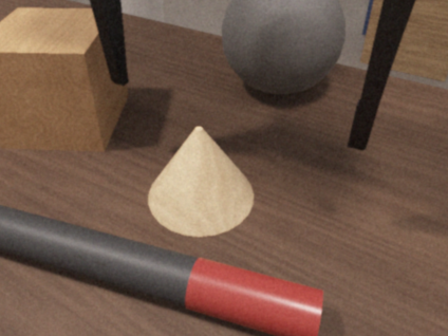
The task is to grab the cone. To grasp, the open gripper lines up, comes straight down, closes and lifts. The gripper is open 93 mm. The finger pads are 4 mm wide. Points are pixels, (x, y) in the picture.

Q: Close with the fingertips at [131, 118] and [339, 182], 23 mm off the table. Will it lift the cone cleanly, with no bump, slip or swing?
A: No
